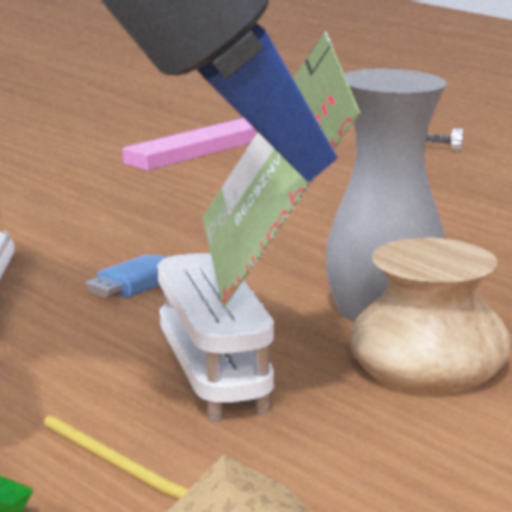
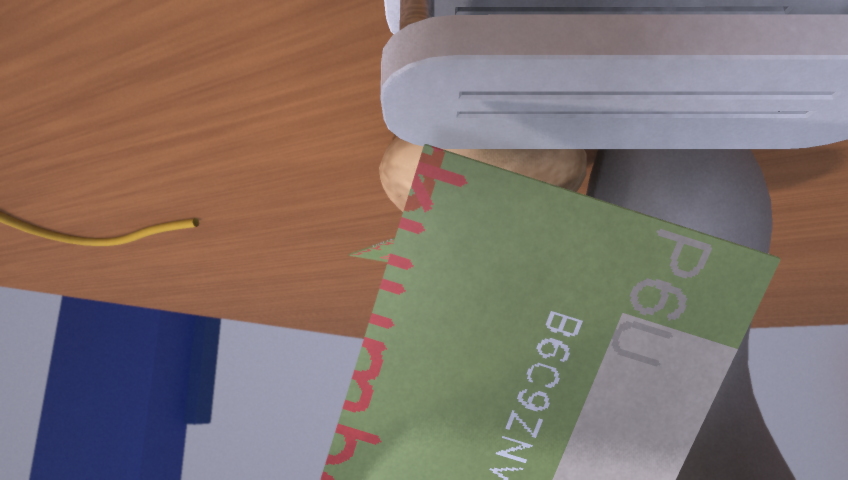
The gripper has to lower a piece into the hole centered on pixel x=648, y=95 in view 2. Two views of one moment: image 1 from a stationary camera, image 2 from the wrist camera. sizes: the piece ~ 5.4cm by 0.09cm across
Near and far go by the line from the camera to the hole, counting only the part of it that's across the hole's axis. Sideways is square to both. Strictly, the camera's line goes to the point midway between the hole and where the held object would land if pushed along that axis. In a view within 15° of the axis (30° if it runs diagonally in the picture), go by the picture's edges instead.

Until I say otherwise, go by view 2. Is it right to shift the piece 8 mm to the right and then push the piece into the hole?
No. Tilt the piece's back end 27° to the right and 20° toward the viewer, pivoting on its tip. Turn it 2° anticlockwise, as seen from its back end. Then make that move, and guide it straight in.
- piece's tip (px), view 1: (212, 261)
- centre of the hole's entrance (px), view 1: (201, 294)
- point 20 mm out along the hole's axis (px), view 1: (199, 242)
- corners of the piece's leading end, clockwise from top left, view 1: (202, 219), (204, 220), (223, 306), (221, 305)
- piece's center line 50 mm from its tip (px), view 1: (284, 154)
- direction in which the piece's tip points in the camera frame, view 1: [-0.58, 0.69, 0.43]
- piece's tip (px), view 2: (603, 200)
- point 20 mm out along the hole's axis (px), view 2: (664, 227)
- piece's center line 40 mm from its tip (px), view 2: (510, 437)
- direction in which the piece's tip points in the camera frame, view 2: [0.30, -0.93, -0.21]
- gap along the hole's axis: 15 mm
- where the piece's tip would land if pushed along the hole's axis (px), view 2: (594, 105)
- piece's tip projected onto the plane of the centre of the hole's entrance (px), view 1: (213, 300)
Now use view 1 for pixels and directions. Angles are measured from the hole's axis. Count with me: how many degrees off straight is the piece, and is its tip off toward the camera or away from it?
13 degrees, away from the camera.
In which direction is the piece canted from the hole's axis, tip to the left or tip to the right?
left
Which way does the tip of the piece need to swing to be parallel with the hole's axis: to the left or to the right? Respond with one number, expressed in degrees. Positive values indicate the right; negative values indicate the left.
30
